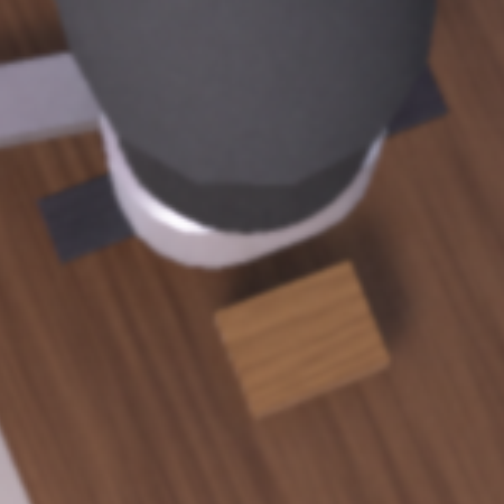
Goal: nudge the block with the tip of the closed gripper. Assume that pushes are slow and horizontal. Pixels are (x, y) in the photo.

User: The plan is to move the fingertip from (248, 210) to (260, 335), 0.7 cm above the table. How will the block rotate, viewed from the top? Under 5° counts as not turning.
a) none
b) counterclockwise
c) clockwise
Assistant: b

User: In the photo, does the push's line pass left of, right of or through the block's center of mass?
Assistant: Left of it

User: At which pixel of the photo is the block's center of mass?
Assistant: (301, 341)
